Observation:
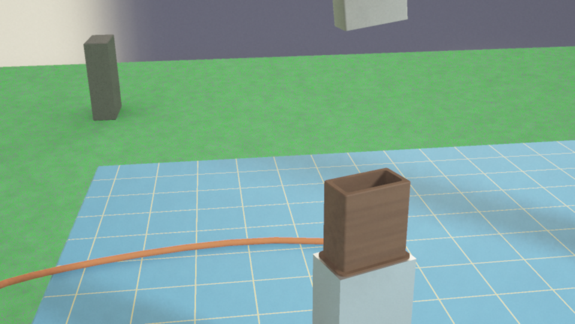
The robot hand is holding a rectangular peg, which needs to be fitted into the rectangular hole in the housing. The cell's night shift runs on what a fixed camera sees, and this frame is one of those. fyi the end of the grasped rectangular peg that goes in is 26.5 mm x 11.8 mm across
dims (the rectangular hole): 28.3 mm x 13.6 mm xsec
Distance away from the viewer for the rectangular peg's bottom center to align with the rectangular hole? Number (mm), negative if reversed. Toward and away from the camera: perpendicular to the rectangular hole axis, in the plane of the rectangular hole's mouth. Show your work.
Bottom at (370,22), rectangular hole at (367,180)
Gap along the axis ≈ 66.7 mm
Pushed straight in, it lands at (364,178)
Its miss has a component of 1.7 px away from the viewer
Scale that way ≈ 0.91 px/mm
Offset = 1.7 / 0.91 = 1.9 mm
=> -1.9

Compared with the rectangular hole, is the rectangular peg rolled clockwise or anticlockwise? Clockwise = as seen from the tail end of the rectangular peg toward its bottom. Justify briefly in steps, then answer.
Across its bottom, its midline runs from (339,28) to (401,16)
Matched to the rectangular hole, that would run from (341,29) to (398,15)
So it's rolled about 8° clockwise
=> Clockwise

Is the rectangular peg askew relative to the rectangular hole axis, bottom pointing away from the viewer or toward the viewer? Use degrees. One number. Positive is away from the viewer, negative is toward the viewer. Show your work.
If it were straight, the rectangular peg would be seen about 81° from end-on
It's seen about 77° from end-on
Its tail end leans 81 - 77 = 4° toward the viewer, so its bottom points away from the viewer
=> +4

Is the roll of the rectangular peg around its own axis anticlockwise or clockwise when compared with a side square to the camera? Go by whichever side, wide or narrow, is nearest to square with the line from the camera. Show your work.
Across its bottom, its midline runs from (339,28) to (401,16)
Square to the camera, that would run from (337,25) to (405,19)
So it's rolled about 24° anticlockwise
=> Anticlockwise

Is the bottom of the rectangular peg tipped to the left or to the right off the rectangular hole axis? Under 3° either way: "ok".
Right

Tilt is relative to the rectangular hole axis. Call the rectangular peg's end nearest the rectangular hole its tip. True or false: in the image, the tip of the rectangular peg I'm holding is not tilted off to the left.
True
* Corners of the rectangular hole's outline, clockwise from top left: (330,181), (385,169), (403,180), (347,192)
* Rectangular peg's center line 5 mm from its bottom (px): (370,9)
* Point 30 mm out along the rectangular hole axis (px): (370,113)
